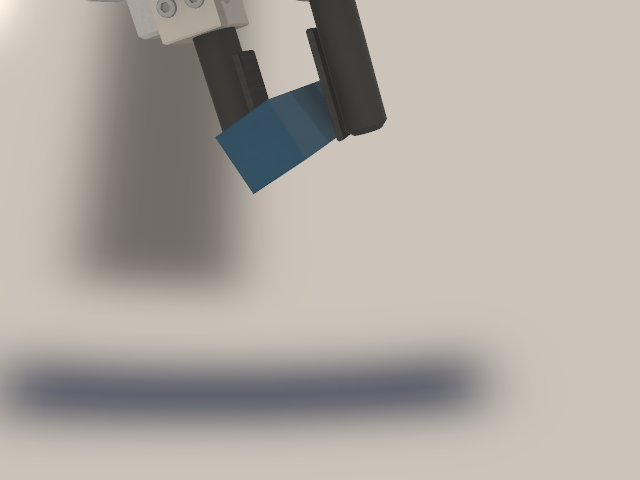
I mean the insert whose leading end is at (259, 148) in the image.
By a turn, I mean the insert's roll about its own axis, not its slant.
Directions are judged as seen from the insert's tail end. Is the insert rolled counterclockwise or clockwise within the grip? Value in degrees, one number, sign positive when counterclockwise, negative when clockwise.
-18

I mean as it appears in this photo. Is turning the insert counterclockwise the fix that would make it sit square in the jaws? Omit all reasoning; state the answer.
No
